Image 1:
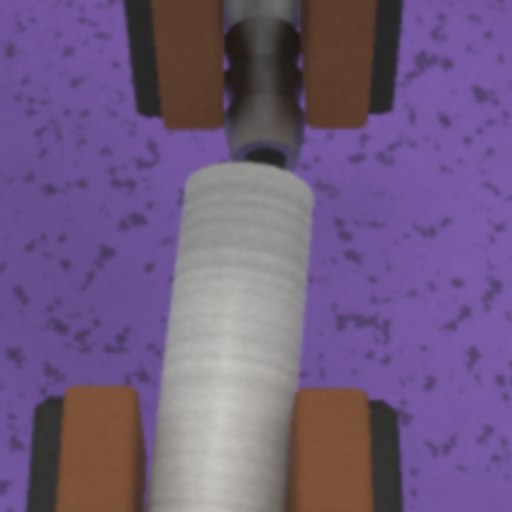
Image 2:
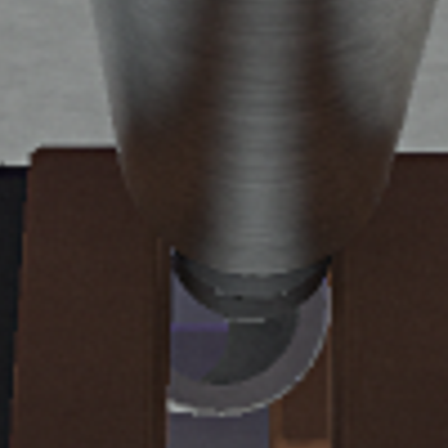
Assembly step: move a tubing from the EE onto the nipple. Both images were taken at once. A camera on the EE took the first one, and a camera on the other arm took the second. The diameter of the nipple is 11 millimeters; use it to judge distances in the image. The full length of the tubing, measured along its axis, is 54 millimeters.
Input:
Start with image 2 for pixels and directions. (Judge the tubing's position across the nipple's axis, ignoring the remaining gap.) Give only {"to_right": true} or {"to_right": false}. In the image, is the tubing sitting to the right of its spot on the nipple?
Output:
{"to_right": false}
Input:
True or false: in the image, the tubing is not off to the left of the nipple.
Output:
False
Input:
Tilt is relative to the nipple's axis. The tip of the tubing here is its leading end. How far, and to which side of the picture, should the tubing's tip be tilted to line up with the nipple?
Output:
5.4° to the left
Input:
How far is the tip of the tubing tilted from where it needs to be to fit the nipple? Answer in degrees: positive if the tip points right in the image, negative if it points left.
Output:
+5.4°
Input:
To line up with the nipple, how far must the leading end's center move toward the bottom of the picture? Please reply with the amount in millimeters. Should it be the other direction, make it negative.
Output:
-1.7
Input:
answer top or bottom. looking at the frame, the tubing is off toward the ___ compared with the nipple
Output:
bottom
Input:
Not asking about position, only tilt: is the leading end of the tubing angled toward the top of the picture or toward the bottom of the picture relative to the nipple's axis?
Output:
down
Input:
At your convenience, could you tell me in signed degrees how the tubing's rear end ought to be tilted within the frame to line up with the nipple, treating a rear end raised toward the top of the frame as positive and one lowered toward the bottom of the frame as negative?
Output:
-9.5°
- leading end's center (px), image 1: (249, 191)
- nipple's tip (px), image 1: (265, 161)
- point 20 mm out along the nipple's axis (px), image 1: (267, 296)
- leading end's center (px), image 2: (220, 304)
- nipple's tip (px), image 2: (250, 261)
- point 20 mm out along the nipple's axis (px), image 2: (247, 320)
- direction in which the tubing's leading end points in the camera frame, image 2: [0.08, -0.10, -0.99]
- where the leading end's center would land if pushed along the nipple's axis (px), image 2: (220, 286)
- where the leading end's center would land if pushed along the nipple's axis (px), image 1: (249, 152)
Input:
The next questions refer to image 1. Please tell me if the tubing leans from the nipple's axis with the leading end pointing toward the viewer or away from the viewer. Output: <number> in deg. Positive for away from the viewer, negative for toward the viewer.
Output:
-9.4
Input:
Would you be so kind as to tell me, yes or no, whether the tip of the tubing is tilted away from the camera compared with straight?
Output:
No
